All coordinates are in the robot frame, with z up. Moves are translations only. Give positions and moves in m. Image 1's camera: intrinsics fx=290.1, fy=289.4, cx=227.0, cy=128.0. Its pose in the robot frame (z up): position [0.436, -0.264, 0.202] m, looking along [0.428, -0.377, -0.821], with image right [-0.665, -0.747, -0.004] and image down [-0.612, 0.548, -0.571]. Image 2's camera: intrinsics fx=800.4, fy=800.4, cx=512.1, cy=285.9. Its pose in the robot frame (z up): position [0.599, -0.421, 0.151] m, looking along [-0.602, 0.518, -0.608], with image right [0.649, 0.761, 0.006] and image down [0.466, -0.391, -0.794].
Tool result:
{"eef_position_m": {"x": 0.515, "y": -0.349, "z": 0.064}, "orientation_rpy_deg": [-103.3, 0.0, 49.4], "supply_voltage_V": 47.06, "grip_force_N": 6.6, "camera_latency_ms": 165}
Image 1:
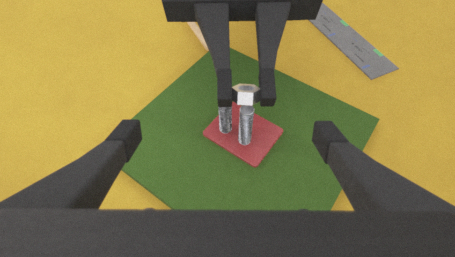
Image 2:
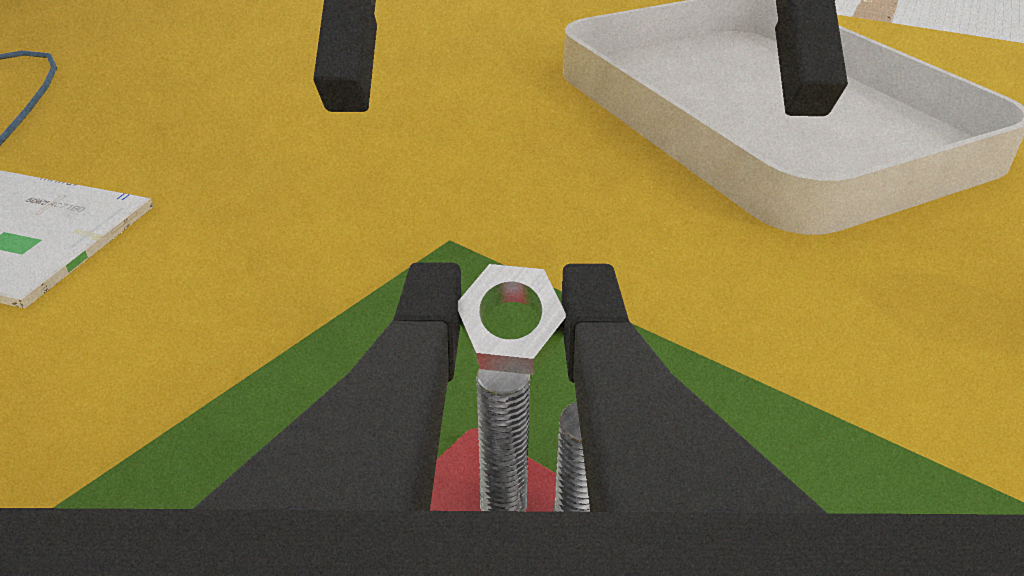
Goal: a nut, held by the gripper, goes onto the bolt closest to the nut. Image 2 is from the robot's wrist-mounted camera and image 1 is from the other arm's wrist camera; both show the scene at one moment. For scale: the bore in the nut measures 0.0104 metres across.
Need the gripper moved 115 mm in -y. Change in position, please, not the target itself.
{"x": 0.000, "y": -0.115, "z": 0.000}
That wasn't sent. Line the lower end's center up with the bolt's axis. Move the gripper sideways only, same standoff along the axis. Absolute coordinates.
{"x": 0.515, "y": -0.351, "z": 0.064}
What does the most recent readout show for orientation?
[-103.3, 0.0, 49.4]
